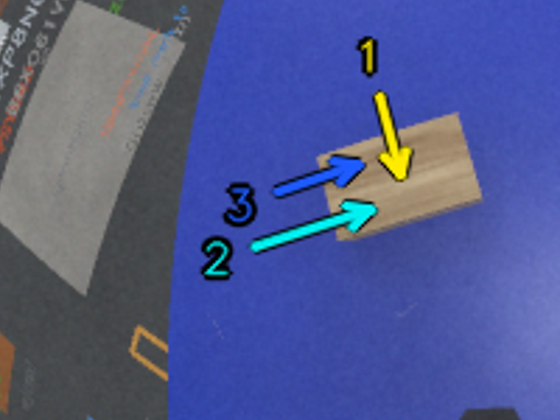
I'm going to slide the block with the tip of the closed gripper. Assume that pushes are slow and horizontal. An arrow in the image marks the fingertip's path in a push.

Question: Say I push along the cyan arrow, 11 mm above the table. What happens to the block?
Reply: It slides, and turns counterclockwise by about 10° (seen from above).
